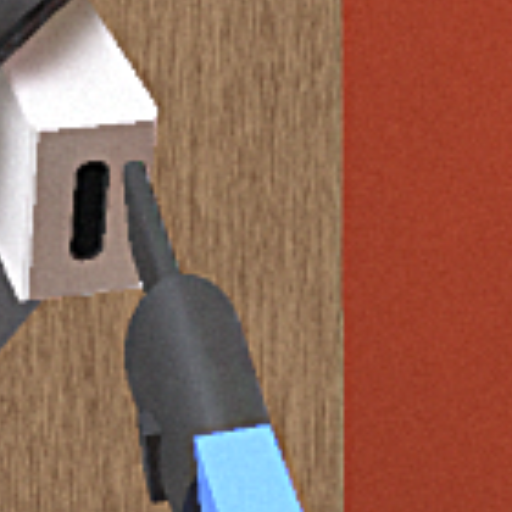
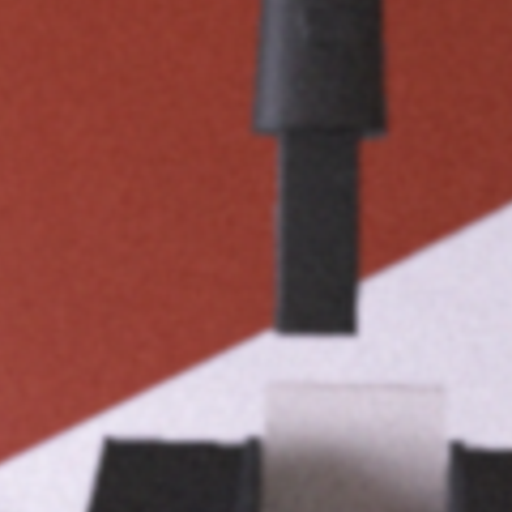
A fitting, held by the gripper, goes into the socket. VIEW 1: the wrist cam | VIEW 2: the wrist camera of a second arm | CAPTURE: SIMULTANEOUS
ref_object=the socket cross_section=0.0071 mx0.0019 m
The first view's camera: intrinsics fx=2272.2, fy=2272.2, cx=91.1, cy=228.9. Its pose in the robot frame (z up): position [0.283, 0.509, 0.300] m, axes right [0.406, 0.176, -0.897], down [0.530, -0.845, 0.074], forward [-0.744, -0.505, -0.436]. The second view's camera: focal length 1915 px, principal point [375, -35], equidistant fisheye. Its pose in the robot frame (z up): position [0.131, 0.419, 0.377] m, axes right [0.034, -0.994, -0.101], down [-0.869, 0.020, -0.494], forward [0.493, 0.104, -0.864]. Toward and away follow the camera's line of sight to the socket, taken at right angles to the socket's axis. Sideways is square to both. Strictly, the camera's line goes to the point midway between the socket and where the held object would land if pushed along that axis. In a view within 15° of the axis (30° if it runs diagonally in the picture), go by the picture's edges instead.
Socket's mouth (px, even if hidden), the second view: [356, 391]
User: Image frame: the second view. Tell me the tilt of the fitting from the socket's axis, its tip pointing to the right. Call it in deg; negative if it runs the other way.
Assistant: +1
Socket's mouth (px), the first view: [89, 211]
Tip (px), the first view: [136, 204]
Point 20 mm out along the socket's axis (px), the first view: [189, 396]
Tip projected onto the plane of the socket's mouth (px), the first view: [114, 166]
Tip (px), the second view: [316, 336]
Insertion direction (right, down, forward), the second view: [-0.02, 0.93, -0.37]
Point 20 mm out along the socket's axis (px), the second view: [361, 143]
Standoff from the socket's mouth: 5 mm
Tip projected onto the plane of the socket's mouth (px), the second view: [314, 393]
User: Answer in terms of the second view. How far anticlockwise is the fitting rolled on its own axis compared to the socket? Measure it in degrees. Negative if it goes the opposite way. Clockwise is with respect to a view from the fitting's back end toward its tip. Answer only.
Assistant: +9
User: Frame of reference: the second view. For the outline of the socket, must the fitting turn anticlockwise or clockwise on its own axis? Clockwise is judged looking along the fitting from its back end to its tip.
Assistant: Clockwise
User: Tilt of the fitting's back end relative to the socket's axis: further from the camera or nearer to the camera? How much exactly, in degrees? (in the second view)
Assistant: Nearer, 8 degrees
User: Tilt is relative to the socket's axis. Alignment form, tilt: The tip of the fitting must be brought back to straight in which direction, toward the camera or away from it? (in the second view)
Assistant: The tip must be brought back 8° toward the camera.
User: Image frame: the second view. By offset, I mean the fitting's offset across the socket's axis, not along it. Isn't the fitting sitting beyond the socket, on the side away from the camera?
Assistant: Yes
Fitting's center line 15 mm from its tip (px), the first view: [181, 344]
